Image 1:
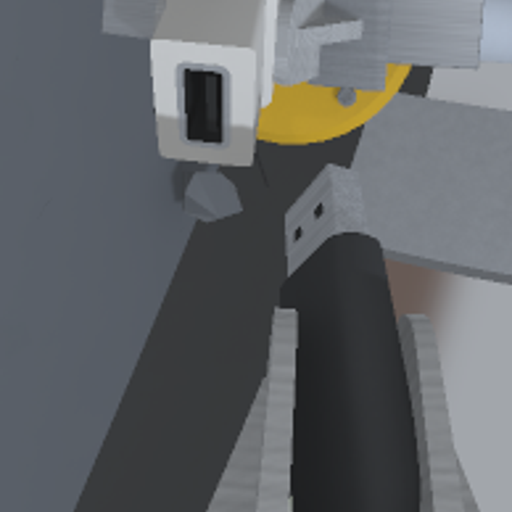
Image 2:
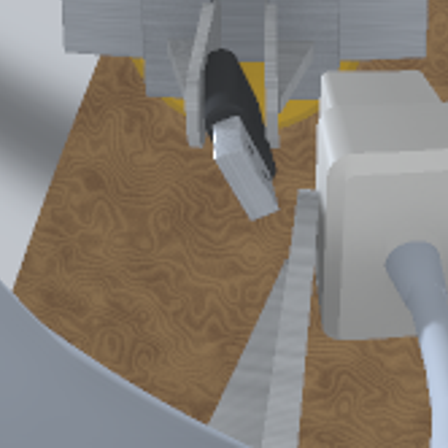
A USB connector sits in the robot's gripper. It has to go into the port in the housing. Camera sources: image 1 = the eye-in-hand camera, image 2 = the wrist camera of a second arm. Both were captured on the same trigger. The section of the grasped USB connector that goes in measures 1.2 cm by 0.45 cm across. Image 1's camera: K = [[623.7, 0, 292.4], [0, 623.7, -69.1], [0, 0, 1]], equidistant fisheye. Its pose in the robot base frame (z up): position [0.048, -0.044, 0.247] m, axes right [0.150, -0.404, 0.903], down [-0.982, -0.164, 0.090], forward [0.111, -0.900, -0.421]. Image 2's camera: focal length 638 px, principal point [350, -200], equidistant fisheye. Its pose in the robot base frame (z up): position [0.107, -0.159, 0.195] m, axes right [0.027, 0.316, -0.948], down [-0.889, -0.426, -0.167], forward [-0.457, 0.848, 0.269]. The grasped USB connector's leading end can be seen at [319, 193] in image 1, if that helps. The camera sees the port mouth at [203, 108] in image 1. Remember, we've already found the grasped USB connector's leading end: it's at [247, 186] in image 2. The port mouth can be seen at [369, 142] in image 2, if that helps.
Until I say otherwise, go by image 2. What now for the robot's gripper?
Tilt the USB connector's tail end 6° right, pivoting on its leading end. Roll it 25° counterclockwise, as seen from its tail end. Shift the USB connector 17.0 mm right and 7.5 mm to the near side. Then push it straight in.
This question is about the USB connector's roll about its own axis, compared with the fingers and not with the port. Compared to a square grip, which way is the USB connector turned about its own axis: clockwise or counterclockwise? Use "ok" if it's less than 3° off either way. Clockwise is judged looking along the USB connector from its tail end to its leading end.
Clockwise
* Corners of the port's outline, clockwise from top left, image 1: [183, 68], [222, 72], [223, 144], [186, 140]
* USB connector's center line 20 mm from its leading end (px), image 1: [335, 323]
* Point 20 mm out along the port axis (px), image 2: [350, 88]
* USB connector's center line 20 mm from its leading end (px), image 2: [237, 129]
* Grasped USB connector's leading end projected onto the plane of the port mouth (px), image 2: [246, 202]
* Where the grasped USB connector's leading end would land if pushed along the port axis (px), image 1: [320, 169]
